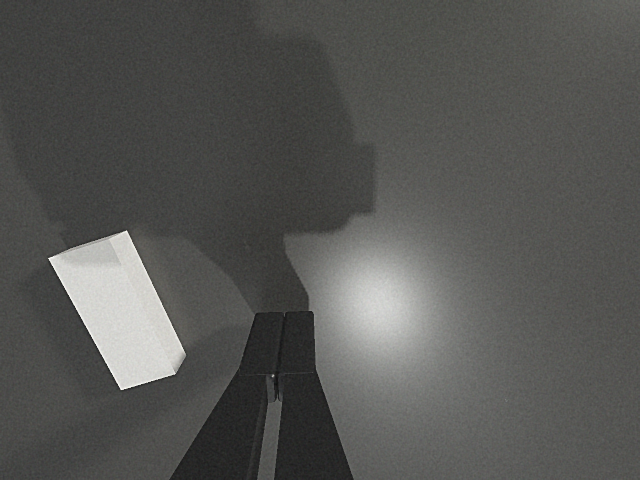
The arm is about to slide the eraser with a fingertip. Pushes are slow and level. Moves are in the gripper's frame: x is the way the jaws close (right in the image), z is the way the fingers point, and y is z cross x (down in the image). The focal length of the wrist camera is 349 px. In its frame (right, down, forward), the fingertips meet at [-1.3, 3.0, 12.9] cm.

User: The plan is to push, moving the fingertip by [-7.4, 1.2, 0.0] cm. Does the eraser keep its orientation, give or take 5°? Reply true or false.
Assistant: false
